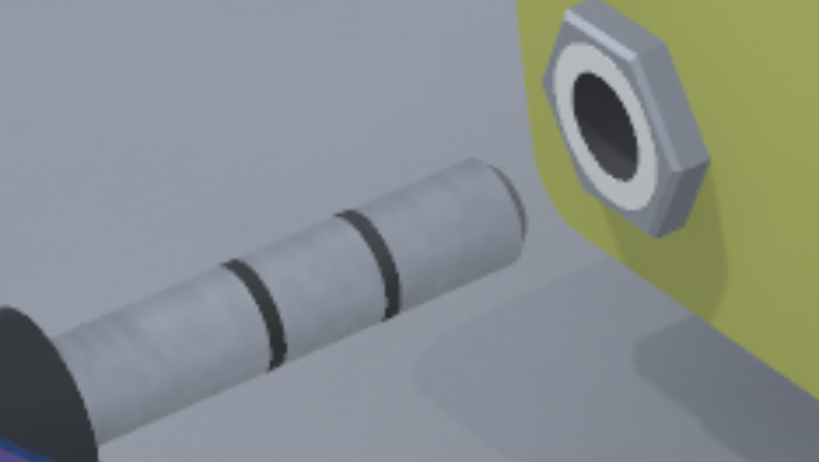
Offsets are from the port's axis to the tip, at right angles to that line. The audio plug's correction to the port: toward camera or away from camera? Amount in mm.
Away from camera, 2 mm.
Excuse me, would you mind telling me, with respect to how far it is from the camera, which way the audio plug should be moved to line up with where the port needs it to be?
Farther from the camera
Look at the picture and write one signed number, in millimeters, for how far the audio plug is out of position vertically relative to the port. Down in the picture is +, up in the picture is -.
+2 mm
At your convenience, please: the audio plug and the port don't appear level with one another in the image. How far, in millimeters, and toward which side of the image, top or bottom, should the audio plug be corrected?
Toward the top, 2 mm
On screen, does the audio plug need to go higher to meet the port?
Yes
